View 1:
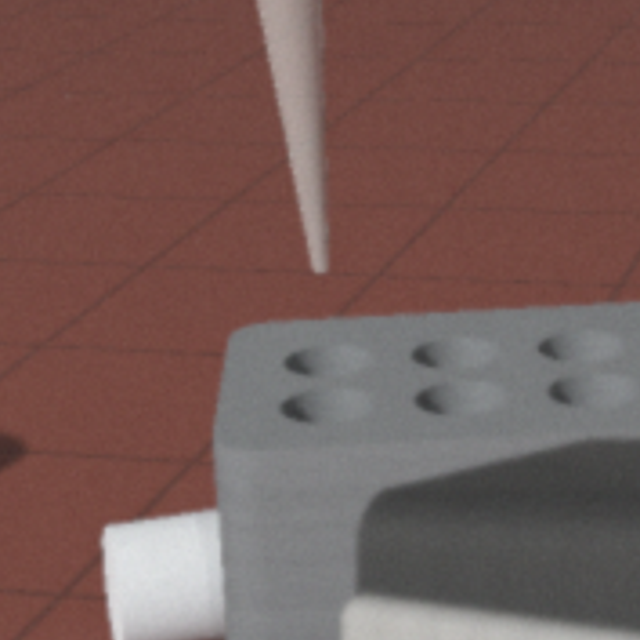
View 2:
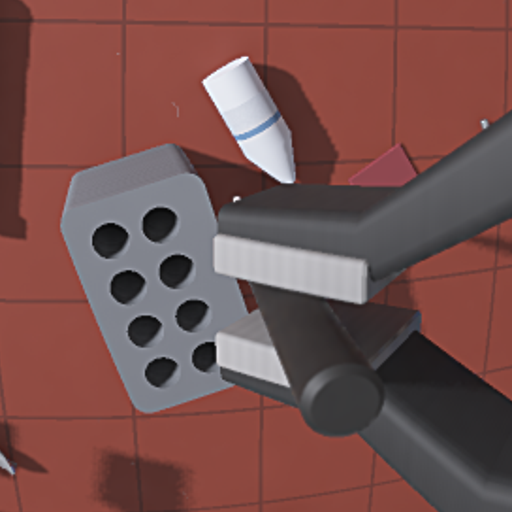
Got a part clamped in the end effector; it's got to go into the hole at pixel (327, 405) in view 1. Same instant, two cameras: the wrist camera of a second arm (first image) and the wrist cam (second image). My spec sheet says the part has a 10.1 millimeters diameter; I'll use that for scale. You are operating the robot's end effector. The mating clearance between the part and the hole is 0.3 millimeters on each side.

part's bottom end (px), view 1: [321, 269]
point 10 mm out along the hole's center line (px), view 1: [323, 319]
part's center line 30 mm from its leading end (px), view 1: [294, 39]
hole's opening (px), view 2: [110, 241]
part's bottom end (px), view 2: [237, 199]
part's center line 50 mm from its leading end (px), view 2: [262, 248]
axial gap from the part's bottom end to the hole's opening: 4.2 mm
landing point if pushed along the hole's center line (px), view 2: [234, 196]
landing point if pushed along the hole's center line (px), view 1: [323, 301]
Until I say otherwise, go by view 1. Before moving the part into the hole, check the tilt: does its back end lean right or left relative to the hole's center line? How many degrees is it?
left, 3°
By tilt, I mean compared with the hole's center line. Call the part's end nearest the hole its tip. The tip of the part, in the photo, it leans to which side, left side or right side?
right
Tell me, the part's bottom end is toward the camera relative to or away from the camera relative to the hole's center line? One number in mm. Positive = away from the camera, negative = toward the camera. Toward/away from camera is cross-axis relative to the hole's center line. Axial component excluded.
37.3
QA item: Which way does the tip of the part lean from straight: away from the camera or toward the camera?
The tip leans 4° away from the camera.
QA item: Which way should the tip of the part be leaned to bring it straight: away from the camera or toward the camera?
The tip should be leaned 4° toward the camera.
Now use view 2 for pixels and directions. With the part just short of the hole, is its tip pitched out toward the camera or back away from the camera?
Back away from the camera
